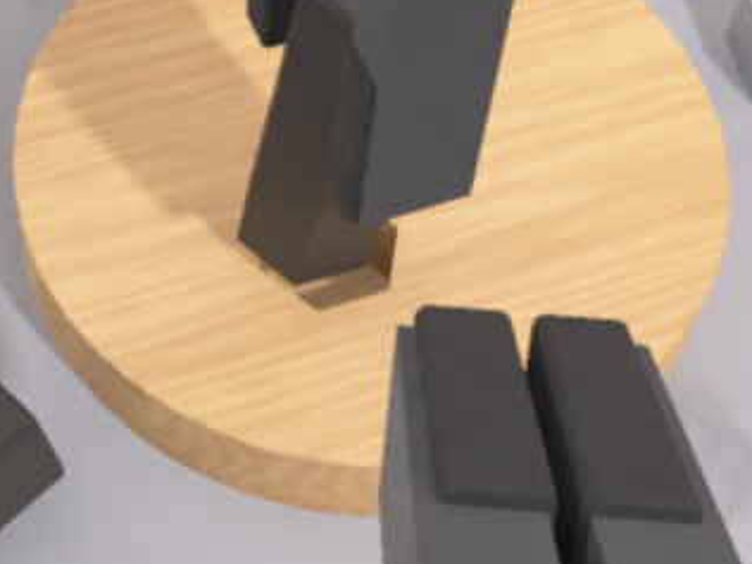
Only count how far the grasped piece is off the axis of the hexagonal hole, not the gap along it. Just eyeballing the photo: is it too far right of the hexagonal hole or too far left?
It's too far left.
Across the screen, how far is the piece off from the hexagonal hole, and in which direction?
3.9 mm to the left
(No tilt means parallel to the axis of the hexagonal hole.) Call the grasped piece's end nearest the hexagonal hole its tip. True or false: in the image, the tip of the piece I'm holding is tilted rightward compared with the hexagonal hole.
False
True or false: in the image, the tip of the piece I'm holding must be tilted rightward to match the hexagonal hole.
True
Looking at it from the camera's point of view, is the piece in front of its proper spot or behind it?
behind
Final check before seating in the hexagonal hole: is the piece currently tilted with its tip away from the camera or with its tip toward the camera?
It is tilted with its tip 5° away from the camera.
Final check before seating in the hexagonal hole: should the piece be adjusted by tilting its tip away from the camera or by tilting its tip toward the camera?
It should be adjusted by tilting its tip 5° toward the camera.
